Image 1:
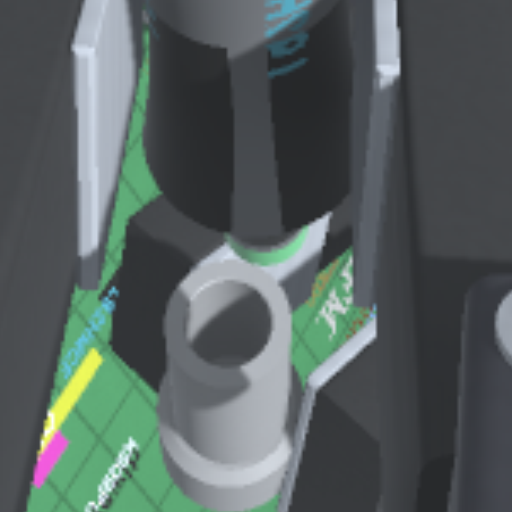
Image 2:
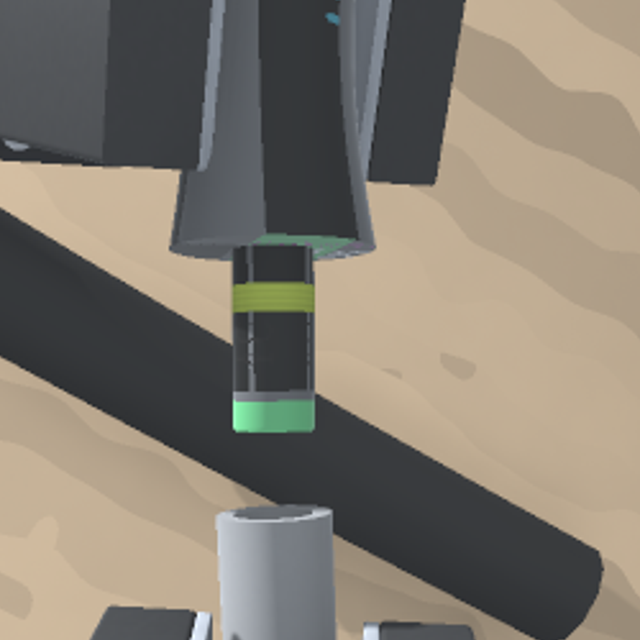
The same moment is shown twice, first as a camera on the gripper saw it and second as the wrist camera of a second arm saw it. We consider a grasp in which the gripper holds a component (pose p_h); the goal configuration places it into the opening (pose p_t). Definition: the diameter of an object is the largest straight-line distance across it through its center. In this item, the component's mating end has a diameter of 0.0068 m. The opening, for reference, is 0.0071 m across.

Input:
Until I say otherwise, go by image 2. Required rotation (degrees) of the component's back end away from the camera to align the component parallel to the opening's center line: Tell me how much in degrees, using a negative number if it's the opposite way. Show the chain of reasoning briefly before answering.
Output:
If it were straight, the component would be seen about 86° from end-on
It's seen about 88° from end-on
Its back end leans 88 - 86 = 2° farther from the camera, so its tip points closer to the camera
So: -2

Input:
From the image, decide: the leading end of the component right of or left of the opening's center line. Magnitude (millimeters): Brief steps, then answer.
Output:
Tip at (274, 430), opening at (274, 513)
Gap along the axis ≈ 7.8 mm
Pushed straight in, it lands at (278, 521)
Its miss has a component of 3.6 px right
Scale that way ≈ 11.44 px/mm
Offset = 3.6 / 11.44 = 0.3 mm
So: right, 0.3 mm

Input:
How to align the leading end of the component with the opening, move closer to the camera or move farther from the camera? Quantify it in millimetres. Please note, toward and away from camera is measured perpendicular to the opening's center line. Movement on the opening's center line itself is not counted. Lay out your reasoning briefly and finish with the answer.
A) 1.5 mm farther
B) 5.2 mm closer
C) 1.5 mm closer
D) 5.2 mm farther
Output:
Image 2: tip at (274, 430), opening at (274, 513)
Image 1: tip at (265, 226), opening at (228, 321)
Let g be the gap along the axis, d the offset away from image 2's camera, and s the offset to the right in image 2
s ≈ 0.3 mm
In image 2 it looks 6.9 mm out along the axis: 0.99 g + 0.14 d = 6.9
In image 1 it looks 6.8 mm out along the axis: 0.41 g - 0.67 d + 0.63 s = 6.8
Solving: g = 7.7 mm, d = -5.2 mm
So: D
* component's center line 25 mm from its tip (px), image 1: (251, 45)
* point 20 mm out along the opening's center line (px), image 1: (223, 197)
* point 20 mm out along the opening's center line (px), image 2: (264, 286)
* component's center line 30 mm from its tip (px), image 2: (270, 58)
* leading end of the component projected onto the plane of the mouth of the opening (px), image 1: (265, 271)

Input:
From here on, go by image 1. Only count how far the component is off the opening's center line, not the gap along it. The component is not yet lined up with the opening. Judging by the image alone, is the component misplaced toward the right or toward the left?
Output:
Toward the right
